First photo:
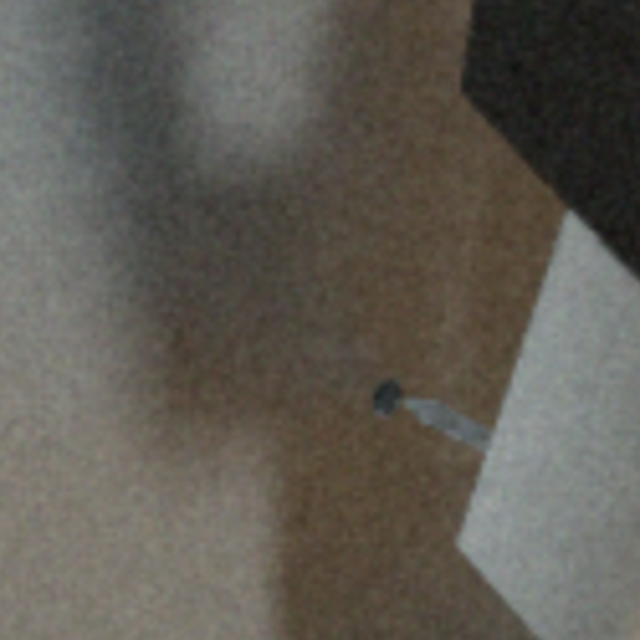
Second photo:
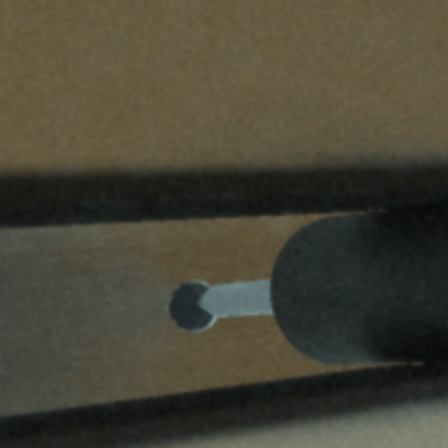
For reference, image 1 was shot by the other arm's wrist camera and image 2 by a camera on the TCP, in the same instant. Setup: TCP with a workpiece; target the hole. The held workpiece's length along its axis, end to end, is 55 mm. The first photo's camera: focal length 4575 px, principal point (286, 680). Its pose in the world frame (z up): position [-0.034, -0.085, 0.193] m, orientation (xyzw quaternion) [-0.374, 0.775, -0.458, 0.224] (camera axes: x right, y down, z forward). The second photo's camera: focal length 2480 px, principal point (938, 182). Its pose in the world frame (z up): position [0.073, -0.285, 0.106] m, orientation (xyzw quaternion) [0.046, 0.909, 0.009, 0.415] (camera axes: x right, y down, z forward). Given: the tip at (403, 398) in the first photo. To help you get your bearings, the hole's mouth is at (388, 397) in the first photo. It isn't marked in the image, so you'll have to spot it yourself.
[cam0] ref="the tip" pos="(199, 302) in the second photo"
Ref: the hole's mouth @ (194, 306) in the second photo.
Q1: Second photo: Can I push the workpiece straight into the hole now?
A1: Yes. It's lined up and straight, so guide it straight in.
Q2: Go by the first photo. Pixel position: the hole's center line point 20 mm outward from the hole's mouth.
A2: (563, 488)
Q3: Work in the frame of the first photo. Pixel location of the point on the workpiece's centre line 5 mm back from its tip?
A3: (446, 420)
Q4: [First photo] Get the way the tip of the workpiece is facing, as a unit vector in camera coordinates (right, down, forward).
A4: [-0.62, -0.37, 0.69]
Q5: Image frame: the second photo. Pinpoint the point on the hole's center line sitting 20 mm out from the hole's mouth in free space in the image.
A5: (361, 291)
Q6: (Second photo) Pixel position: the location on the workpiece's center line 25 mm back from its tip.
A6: (414, 284)
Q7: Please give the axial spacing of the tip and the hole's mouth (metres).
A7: 0.0016 m
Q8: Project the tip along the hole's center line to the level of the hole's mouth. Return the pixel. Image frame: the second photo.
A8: (187, 303)
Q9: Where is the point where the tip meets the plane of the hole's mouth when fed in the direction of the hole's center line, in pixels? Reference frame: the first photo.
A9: (389, 391)
